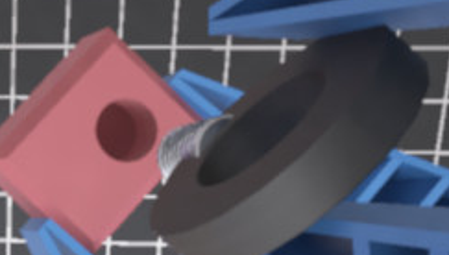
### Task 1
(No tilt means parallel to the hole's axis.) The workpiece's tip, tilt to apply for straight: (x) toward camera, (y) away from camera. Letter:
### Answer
x
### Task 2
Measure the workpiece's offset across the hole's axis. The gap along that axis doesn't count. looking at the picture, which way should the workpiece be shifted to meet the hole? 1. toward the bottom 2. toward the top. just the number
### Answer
2
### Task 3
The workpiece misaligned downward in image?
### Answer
Yes
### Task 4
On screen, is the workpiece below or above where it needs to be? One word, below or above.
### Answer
below
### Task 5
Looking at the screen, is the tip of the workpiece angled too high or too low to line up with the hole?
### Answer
Too low
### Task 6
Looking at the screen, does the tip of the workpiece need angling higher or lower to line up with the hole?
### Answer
Higher
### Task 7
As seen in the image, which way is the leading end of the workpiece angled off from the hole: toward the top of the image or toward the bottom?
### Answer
bottom
